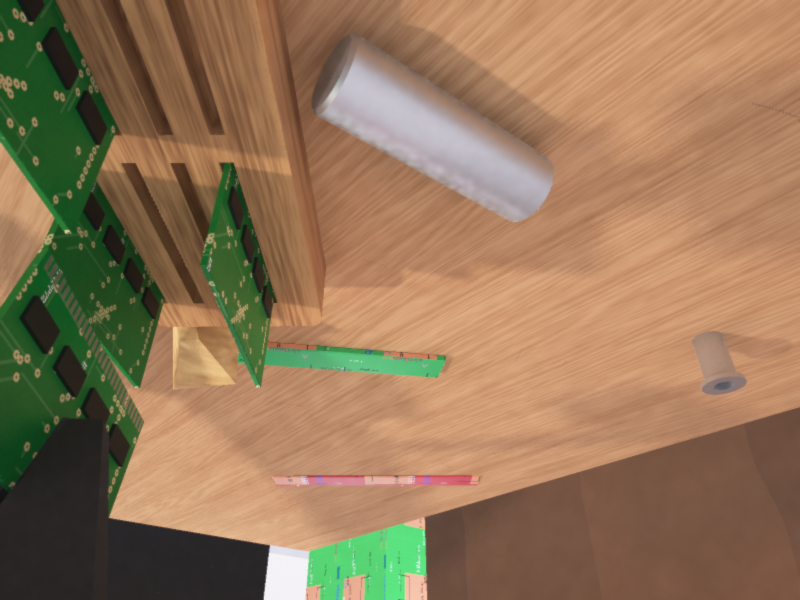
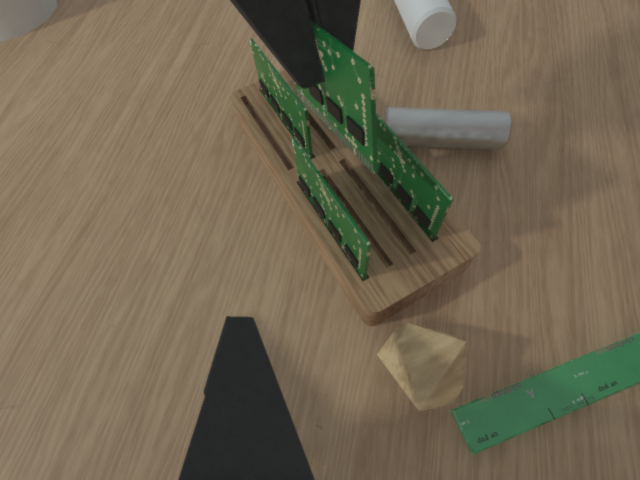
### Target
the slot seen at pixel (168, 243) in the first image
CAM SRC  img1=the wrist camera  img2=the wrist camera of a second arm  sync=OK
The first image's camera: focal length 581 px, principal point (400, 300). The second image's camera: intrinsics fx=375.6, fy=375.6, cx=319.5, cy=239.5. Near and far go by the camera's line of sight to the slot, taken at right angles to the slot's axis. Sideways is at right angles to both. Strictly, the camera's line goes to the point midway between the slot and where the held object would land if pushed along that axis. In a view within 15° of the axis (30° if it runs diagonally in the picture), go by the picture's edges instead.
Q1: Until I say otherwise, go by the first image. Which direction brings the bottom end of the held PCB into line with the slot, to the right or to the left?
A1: Right
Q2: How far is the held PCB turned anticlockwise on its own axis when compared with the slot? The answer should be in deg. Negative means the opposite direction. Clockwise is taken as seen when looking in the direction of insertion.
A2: 0
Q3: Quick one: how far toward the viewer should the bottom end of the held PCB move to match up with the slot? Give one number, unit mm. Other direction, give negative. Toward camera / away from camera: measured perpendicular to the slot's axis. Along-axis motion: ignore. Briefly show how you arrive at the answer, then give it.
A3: The first image: leading end at (100, 348), slot at (168, 243)
The second image: leading end at (333, 129), slot at (352, 214)
Let g be the gap along the axis, d the offset away from the first image's camera, and s the offset to the right in the first image
s ≈ -8.0 mm
In the first image it looks 27.2 mm out along the axis: 0.8 g + 0.61 d + 0.02 s = 27.2
In the second image it looks 32.1 mm out along the axis: 0.51 g - 0.85 d + 0.07 s = 32.1
Solving: g = 43.6 mm, d = -12.3 mm
=> -12.3
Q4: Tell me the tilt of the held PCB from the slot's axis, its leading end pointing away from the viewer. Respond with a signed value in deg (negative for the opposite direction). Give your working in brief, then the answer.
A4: If it were straight, the held PCB would be seen about 63° from end-on
It's seen about 55° from end-on
Its rear end leans 63 - 55 = 8° toward the viewer, so its leading end points away from the viewer
=> 8
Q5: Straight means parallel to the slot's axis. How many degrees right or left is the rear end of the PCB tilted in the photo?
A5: 5° left.
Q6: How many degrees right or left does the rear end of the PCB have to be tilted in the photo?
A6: 5° right.
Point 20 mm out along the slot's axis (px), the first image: (152, 299)
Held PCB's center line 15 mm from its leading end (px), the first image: (74, 402)
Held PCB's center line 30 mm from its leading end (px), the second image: (321, 53)
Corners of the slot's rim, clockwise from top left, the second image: (317, 171), (323, 168), (393, 264), (386, 268)
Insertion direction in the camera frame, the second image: [0.06, 0.46, 0.89]
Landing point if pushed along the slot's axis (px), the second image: (335, 193)
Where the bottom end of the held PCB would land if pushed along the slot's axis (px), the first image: (147, 209)
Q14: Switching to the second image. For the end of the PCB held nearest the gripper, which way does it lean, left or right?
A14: left
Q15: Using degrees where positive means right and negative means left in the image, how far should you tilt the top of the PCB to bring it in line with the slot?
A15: 6°
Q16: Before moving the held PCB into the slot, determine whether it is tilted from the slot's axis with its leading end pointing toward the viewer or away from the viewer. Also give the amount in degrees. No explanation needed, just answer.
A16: Toward, 9°
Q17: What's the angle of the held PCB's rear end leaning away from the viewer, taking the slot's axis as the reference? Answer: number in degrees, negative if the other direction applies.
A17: 9
